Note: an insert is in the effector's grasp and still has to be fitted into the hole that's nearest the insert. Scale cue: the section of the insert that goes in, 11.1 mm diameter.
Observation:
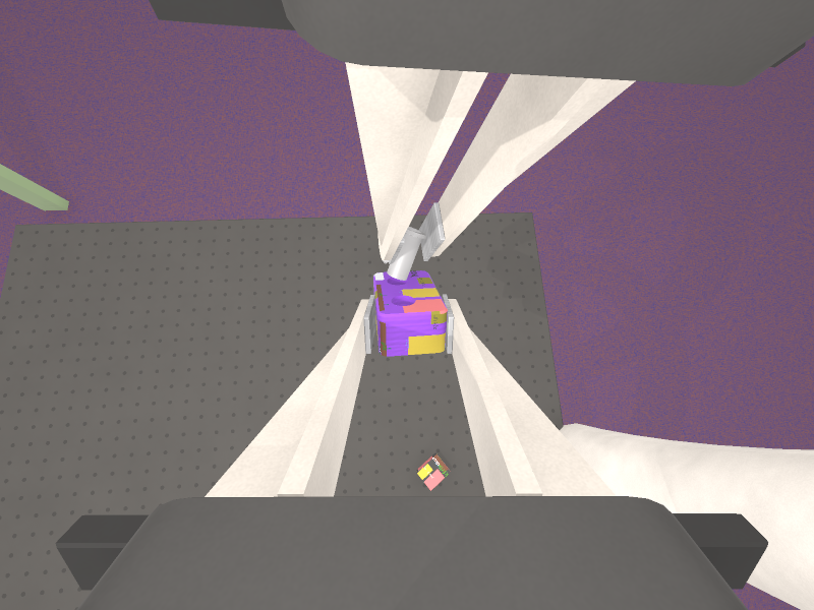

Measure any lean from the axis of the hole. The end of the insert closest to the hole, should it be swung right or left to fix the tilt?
It should be swung right.

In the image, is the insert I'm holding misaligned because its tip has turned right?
No

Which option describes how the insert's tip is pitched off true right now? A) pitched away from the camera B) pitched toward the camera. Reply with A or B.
B

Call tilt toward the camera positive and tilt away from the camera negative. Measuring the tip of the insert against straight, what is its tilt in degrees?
+5.8°

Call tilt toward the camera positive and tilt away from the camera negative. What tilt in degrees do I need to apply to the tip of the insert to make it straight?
-5.8°
